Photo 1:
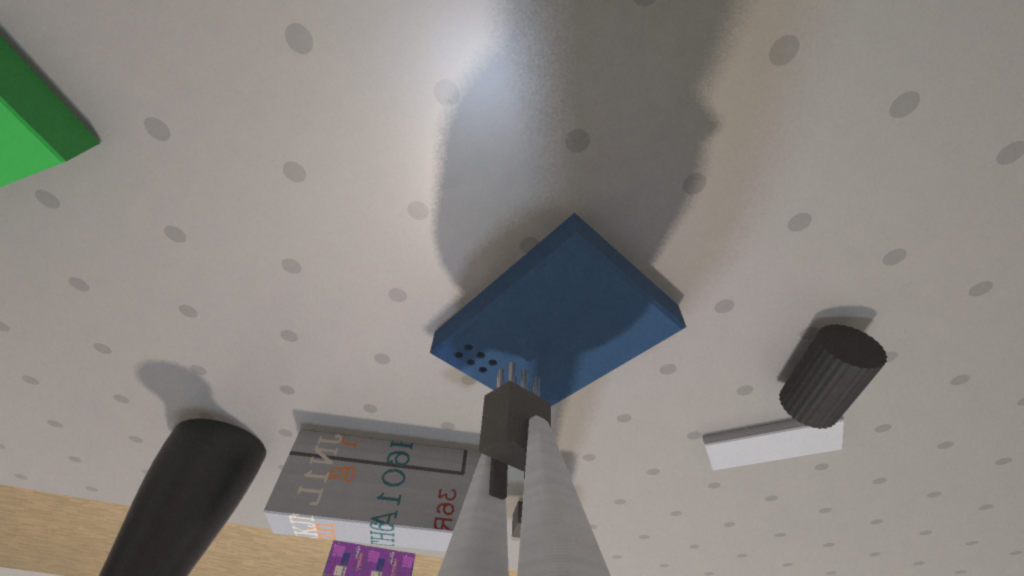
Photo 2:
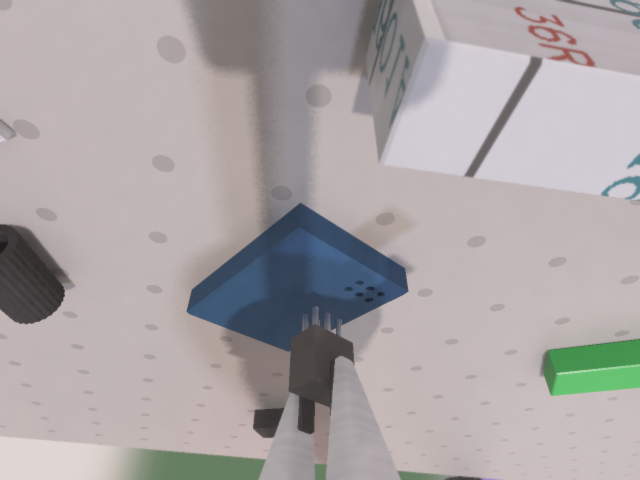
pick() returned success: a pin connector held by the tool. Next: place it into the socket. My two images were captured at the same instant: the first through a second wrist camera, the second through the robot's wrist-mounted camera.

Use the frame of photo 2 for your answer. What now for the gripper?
Tilt the pin connector's tail end 5° farther from the camera, pivoting on its leading end. Shift the pin connector 14.4 mm right and 2.1 mm closer to the camera. Then push it straight in.
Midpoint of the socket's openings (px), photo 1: (475, 359)
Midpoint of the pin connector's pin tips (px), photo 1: (518, 374)
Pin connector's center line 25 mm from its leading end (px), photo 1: (515, 452)
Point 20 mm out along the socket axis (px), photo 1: (469, 411)
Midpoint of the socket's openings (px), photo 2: (364, 292)
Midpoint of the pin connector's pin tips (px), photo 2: (322, 317)
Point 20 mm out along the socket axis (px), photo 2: (368, 347)
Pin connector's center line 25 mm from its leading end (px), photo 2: (322, 390)
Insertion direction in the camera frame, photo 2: [0.01, -0.77, 0.64]
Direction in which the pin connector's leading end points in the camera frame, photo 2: [0.00, -0.71, 0.70]
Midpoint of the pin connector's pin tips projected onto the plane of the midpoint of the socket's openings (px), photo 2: (322, 296)
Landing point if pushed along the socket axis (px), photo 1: (519, 354)
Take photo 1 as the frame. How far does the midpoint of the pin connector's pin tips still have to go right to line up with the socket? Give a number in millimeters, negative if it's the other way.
-14.0
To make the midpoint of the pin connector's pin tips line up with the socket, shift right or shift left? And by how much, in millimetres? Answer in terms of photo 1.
Left, 14.0 mm
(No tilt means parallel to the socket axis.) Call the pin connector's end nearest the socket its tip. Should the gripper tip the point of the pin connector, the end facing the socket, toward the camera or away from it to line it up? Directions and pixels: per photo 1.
Away from it
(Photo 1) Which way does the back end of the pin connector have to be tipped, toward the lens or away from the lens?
Toward the lens
